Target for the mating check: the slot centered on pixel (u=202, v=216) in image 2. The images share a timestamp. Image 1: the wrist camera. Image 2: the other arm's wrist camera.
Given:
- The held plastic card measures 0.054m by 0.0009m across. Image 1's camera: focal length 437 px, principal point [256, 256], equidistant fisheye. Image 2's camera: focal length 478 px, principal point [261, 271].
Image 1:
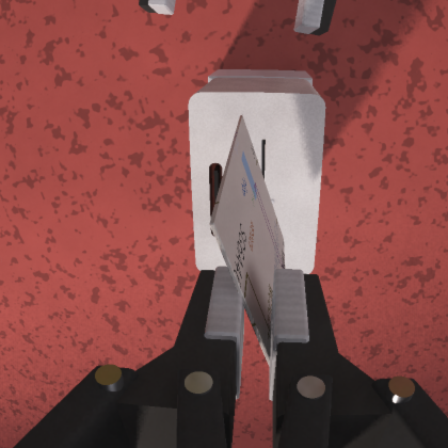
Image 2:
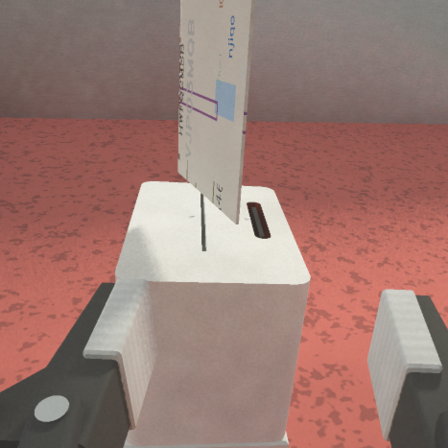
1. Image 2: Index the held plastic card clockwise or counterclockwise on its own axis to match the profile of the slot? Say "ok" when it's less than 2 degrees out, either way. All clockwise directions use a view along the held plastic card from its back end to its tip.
clockwise

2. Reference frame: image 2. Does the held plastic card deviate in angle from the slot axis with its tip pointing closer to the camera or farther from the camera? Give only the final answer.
closer

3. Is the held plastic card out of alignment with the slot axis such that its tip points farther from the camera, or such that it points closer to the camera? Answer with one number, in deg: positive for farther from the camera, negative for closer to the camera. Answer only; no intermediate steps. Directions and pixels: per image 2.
-3

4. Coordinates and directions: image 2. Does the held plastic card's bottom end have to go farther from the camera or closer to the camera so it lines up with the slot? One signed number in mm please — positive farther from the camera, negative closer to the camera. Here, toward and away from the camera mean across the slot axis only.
14.1

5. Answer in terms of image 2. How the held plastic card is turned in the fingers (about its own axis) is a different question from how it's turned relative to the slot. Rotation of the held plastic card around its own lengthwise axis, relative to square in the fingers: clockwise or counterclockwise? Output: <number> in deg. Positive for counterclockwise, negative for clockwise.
19
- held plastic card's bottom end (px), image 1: [263, 180]
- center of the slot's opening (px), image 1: [262, 202]
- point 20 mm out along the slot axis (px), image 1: [261, 221]
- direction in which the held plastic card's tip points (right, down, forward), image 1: [0.03, -0.52, 0.85]
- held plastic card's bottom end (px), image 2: [204, 194]
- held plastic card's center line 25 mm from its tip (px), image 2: [207, 112]
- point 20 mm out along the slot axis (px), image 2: [205, 160]
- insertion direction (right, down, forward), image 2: [-0.09, 0.88, 0.47]
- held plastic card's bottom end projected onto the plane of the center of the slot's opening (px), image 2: [202, 232]
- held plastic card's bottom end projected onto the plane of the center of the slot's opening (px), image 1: [263, 170]

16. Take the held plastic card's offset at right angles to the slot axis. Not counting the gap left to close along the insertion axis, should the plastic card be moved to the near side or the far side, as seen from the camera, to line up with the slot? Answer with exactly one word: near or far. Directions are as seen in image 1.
far

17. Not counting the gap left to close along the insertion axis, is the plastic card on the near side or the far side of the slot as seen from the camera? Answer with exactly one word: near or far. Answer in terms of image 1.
near
